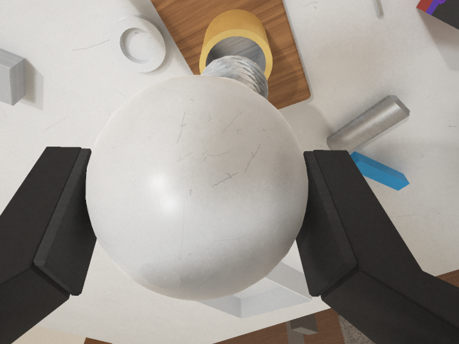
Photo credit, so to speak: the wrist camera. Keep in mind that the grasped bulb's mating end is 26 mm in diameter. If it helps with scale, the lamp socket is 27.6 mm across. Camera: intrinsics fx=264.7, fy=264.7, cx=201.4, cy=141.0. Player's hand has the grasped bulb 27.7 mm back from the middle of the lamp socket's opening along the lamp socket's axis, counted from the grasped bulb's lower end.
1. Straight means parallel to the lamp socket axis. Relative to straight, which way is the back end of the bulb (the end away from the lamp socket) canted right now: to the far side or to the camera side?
Camera side

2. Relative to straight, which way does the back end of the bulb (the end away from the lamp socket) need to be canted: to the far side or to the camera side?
Far side

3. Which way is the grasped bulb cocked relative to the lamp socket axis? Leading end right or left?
Right

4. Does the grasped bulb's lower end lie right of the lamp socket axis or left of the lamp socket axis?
Left

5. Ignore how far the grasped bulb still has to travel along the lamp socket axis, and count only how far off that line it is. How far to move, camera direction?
4.2 mm away from the camera.

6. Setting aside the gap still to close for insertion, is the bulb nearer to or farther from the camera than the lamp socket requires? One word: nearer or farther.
nearer
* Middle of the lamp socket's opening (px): (235, 66)
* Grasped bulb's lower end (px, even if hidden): (233, 89)
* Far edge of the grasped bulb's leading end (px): (233, 117)
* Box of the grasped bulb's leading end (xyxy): [202, 56, 265, 117]
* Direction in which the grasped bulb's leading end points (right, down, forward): [0.24, -0.52, 0.82]
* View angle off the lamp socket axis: 25°
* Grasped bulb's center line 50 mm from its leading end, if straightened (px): (233, 199)
